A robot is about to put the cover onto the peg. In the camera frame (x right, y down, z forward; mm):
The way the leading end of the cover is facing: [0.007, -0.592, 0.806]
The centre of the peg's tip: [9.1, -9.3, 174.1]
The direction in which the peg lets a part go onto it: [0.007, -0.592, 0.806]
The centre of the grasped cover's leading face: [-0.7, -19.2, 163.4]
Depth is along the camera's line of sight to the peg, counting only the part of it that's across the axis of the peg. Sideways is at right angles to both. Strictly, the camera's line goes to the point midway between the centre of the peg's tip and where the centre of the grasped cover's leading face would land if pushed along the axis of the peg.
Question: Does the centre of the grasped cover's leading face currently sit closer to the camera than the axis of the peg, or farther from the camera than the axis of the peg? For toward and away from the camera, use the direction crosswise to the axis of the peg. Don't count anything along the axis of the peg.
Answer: closer
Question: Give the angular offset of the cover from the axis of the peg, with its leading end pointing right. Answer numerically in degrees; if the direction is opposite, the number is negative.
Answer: 0
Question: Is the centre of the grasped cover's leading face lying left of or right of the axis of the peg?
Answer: left
